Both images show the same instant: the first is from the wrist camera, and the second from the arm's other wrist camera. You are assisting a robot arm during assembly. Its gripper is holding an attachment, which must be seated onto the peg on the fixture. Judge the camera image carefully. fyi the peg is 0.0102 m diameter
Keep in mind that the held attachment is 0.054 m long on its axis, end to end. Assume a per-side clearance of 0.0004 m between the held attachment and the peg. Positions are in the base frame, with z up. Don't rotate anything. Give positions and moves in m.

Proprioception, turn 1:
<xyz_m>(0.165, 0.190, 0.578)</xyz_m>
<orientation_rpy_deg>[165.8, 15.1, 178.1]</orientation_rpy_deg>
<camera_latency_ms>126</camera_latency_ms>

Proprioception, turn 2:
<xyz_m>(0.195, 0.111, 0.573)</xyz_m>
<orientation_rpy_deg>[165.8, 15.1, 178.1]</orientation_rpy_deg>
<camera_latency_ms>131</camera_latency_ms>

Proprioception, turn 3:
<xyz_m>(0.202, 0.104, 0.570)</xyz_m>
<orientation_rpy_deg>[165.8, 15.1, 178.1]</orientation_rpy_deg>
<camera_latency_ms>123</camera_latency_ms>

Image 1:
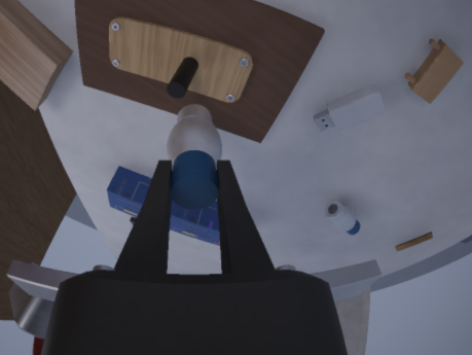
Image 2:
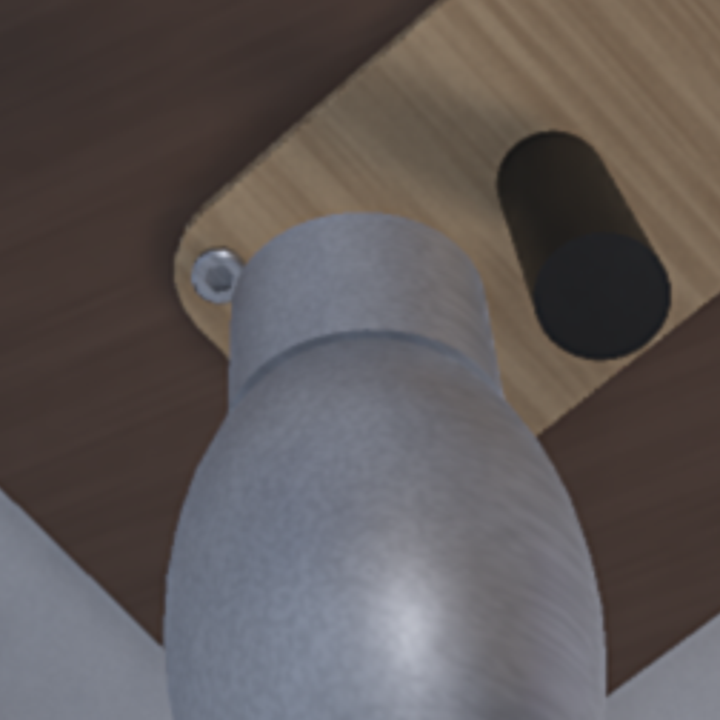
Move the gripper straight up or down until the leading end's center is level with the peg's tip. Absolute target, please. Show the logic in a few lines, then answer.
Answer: Now at (0.202, 0.104, 0.570)
Move by (0.000, 0.000, -0.003)
x: 0.202 + 0.000 = 0.202
y: 0.104 + 0.000 = 0.104
z: 0.570 - 0.003 = 0.567
Answer: (0.202, 0.104, 0.567)
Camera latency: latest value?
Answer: 123 ms
